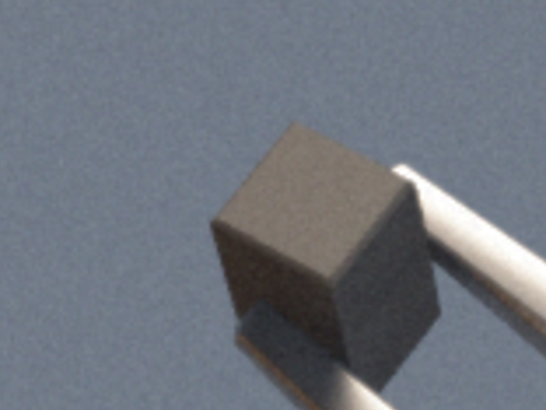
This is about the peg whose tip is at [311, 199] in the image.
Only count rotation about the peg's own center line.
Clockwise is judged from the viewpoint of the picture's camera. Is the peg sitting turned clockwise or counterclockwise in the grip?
counterclockwise
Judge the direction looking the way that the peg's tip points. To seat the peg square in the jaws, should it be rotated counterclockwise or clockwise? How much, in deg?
7° counterclockwise
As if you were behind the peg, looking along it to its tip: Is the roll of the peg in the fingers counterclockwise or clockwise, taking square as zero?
clockwise
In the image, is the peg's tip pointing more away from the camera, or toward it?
toward
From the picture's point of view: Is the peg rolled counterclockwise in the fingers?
yes
